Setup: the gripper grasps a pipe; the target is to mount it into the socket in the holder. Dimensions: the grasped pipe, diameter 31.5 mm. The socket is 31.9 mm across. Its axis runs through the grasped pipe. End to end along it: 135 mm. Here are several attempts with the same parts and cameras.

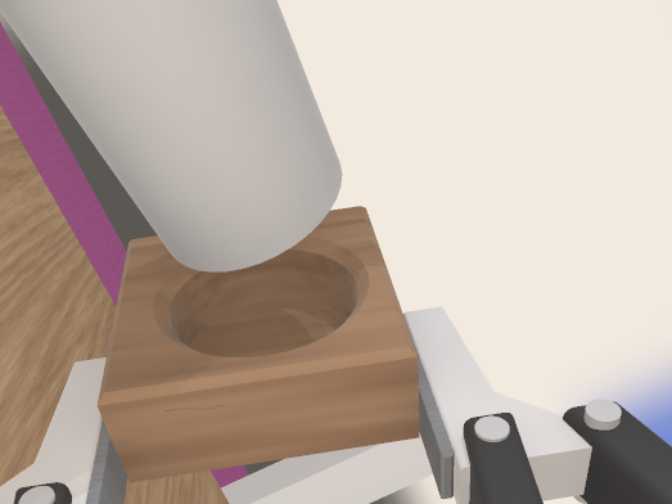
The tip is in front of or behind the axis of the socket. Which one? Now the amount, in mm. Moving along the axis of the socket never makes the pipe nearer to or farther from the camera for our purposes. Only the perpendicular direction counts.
behind, 8.2 mm
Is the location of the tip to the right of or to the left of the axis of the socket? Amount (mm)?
right, 1.0 mm
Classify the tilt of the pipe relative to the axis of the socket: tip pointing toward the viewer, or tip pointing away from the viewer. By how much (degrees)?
away, 10.1 degrees
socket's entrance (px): [261, 289]

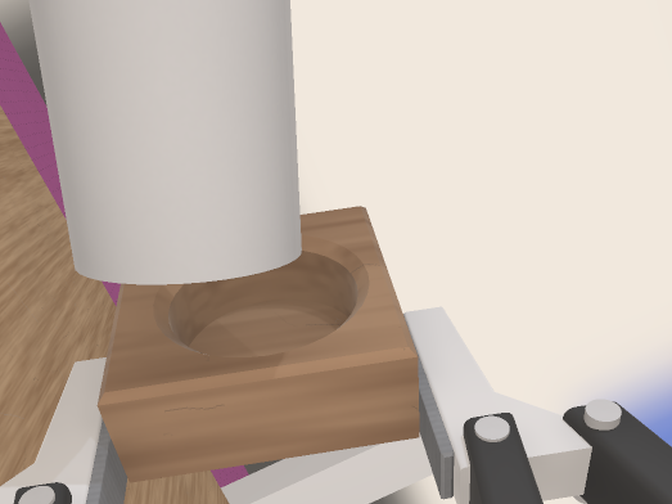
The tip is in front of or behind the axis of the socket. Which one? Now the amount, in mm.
in front, 9.5 mm
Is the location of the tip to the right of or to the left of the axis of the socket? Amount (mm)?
left, 9.3 mm
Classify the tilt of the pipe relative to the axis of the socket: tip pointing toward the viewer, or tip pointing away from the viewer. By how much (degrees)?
toward, 16.9 degrees
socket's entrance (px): [261, 289]

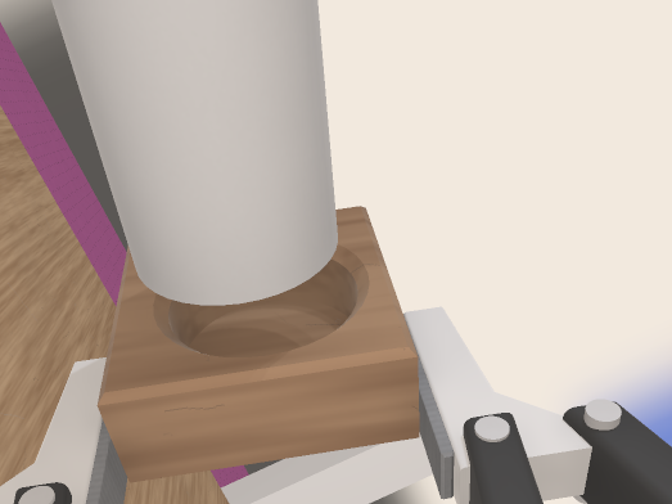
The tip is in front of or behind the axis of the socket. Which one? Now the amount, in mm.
in front, 1.7 mm
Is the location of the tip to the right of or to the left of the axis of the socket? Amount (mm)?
left, 2.4 mm
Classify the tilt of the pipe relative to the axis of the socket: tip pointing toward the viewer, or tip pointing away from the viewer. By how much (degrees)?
away, 1.3 degrees
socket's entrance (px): [261, 289]

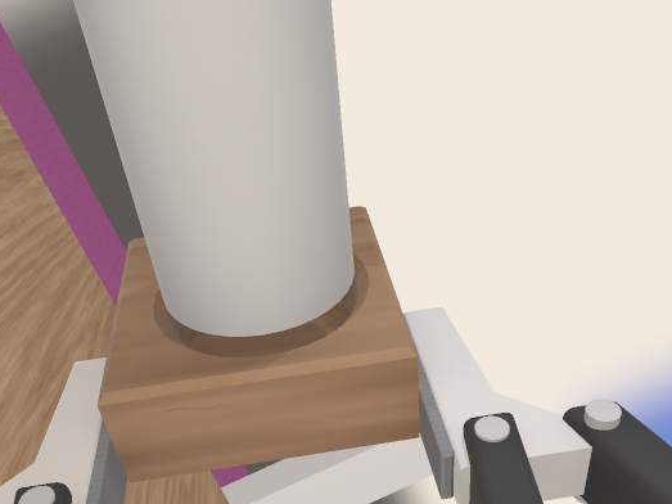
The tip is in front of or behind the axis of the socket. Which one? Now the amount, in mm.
0.0 mm
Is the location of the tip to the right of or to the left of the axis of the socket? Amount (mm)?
0.0 mm
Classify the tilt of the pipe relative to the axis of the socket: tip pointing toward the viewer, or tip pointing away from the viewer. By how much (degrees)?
0.0 degrees
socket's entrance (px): [261, 289]

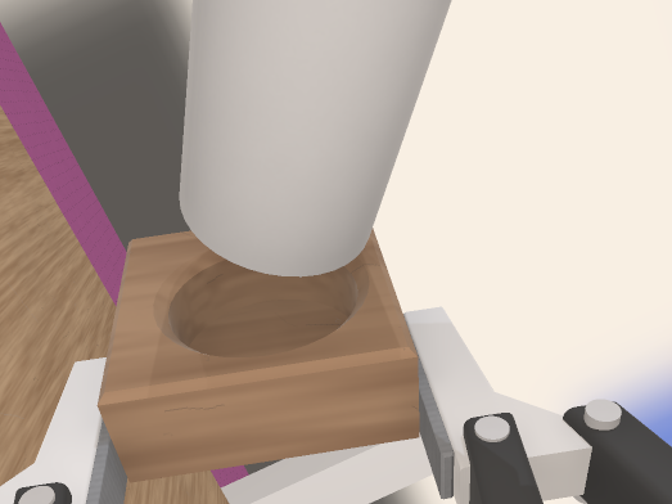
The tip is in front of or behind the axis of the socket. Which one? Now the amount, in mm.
behind, 6.5 mm
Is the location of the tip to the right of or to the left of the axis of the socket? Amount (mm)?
right, 5.0 mm
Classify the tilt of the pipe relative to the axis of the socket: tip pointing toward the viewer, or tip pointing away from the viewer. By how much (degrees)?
away, 14.5 degrees
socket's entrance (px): [261, 289]

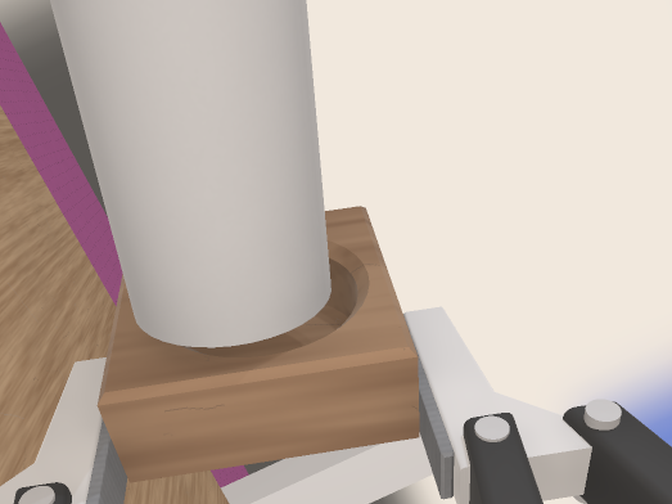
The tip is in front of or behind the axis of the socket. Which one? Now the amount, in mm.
in front, 3.4 mm
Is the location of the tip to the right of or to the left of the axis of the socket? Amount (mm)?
left, 4.6 mm
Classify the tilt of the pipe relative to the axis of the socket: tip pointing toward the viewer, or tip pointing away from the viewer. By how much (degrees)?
toward, 6.2 degrees
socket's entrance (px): [261, 289]
